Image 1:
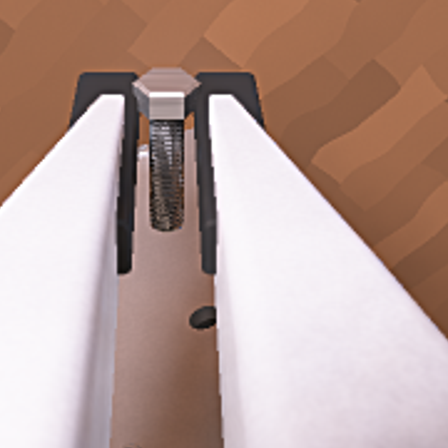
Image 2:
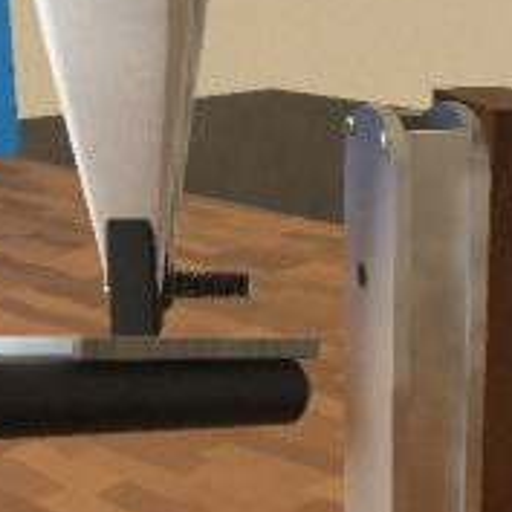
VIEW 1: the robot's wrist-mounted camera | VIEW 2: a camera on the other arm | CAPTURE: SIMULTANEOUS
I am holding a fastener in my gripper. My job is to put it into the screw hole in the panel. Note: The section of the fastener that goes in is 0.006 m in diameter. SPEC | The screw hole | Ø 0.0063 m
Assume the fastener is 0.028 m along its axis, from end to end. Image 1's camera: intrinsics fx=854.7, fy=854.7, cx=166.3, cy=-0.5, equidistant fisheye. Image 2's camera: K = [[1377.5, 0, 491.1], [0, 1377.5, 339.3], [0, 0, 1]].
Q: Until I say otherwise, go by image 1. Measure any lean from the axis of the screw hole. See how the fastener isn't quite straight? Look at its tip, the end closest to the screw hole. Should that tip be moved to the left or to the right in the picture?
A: Right
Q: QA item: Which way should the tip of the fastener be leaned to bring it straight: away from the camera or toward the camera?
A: The tip should be leaned 4° toward the camera.
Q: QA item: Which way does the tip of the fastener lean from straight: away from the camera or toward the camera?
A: The tip leans 4° away from the camera.
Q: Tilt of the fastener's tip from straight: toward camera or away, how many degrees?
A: Away, 4°
